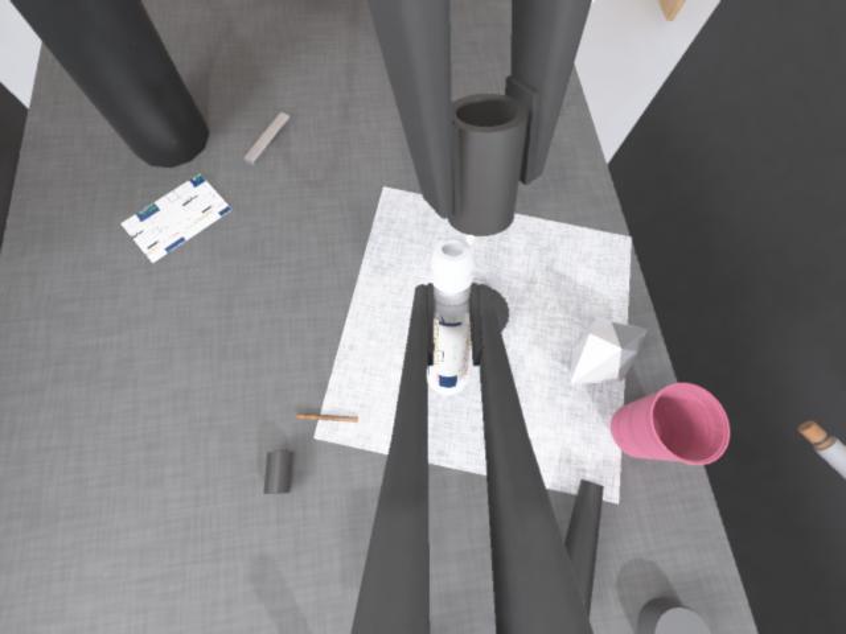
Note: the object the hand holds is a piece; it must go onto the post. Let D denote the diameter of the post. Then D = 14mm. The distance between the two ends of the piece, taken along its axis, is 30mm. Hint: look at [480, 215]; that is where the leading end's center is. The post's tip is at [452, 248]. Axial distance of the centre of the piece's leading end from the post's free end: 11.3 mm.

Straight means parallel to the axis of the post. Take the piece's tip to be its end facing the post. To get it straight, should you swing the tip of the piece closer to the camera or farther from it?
farther
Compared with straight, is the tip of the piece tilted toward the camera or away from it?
The tip is tilted 2° toward the camera.
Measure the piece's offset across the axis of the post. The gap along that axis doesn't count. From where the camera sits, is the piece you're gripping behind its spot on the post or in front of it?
Behind
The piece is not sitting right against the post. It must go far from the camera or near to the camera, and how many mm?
Near to the camera, by 2.6 mm.
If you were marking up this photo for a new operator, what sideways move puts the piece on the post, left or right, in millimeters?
Left, 7.4 mm
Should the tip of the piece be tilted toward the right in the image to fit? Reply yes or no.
no
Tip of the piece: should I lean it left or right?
Left.
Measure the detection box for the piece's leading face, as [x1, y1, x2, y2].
[446, 195, 514, 237]
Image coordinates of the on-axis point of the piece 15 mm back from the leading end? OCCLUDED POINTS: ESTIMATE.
[482, 168]
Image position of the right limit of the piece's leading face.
[514, 216]
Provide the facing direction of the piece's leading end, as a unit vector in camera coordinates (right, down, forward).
[0.05, 0.63, 0.77]
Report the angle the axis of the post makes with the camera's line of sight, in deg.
46
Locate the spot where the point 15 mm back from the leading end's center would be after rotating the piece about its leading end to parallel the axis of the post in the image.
[484, 170]
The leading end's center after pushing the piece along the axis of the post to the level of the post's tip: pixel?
[477, 244]
